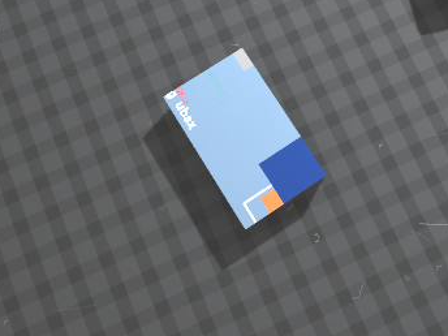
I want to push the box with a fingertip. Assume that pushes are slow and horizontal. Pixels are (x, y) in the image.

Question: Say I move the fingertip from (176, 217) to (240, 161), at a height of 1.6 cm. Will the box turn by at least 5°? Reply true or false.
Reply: true
